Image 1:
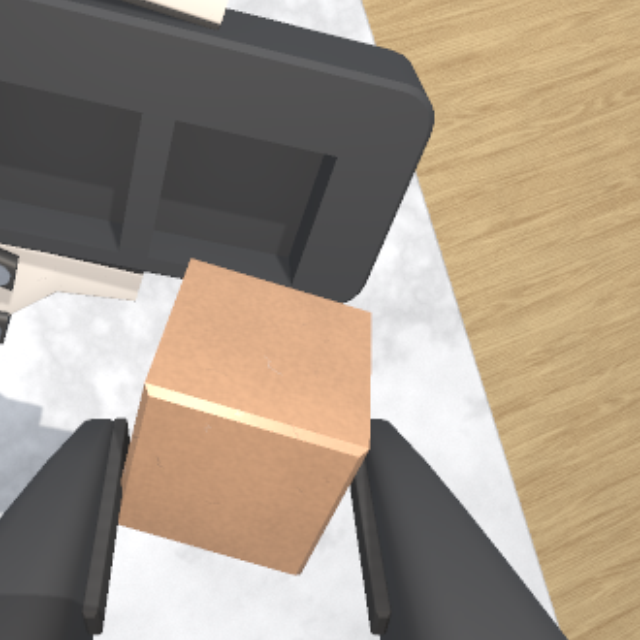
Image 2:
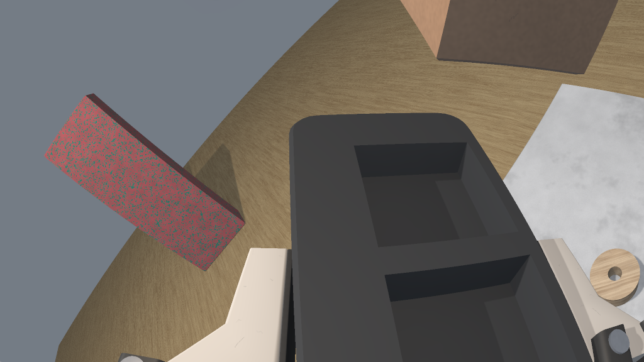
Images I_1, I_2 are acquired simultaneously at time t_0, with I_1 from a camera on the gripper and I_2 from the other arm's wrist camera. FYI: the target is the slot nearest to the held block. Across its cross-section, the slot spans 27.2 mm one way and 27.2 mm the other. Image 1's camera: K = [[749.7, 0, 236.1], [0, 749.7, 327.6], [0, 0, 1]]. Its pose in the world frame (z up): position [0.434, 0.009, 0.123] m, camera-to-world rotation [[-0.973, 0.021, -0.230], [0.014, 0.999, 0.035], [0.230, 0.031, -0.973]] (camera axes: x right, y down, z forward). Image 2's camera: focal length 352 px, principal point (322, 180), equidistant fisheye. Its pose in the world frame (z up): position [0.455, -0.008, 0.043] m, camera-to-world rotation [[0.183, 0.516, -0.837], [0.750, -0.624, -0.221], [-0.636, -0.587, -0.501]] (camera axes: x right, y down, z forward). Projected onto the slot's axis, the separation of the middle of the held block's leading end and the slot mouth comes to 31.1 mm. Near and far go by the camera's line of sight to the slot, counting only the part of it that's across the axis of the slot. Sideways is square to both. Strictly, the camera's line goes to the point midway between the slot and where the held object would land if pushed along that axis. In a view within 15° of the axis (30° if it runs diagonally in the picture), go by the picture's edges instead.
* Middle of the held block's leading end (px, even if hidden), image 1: (257, 350)
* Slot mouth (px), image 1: (238, 209)
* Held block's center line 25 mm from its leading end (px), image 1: (231, 481)
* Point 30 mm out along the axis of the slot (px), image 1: (238, 318)
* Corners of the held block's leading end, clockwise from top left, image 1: (197, 261), (363, 311), (310, 427), (164, 384)
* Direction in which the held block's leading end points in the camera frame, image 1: [0.15, -0.60, 0.78]
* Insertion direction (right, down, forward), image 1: [0.00, -0.64, 0.77]
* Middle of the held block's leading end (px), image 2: (482, 25)
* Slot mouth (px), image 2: (432, 185)
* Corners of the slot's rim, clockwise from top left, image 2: (353, 145), (467, 142), (518, 231), (378, 247)
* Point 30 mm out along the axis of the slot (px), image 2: (468, 37)
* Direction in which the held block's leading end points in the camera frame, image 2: [-0.02, 0.62, 0.78]
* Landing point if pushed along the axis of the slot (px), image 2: (445, 171)
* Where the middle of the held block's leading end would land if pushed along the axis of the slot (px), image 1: (253, 234)
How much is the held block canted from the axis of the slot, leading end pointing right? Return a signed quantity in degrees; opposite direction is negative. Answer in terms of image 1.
+9
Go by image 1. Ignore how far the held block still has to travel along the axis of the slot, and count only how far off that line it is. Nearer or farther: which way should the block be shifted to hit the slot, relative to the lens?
Nearer
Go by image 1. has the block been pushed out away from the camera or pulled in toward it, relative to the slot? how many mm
pushed out away from the camera, 5.2 mm
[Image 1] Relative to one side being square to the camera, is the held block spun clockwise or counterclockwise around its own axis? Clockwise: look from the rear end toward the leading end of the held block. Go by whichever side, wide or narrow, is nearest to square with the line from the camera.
Clockwise
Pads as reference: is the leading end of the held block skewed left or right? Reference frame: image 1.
Right
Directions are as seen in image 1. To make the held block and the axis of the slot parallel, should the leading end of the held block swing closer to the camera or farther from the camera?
Closer
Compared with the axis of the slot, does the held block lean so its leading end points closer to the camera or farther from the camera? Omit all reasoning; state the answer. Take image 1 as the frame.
Farther
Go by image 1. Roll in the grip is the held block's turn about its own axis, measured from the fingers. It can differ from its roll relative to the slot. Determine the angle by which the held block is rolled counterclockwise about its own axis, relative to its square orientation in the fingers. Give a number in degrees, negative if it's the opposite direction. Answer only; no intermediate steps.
-14
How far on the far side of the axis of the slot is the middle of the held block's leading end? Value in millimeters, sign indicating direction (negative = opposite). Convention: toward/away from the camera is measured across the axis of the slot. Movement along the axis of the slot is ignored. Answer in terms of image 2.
+5.5
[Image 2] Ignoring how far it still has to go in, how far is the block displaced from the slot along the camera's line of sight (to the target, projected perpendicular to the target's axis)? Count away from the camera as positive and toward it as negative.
+5.5 mm
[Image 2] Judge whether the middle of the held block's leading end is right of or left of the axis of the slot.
Right
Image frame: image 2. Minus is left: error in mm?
1.8 mm
